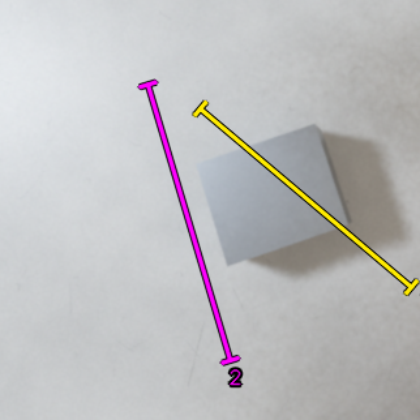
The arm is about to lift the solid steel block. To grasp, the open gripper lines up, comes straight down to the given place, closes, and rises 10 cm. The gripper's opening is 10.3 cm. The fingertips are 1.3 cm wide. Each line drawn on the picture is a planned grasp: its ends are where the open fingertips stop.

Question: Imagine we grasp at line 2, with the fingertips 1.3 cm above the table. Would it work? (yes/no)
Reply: no
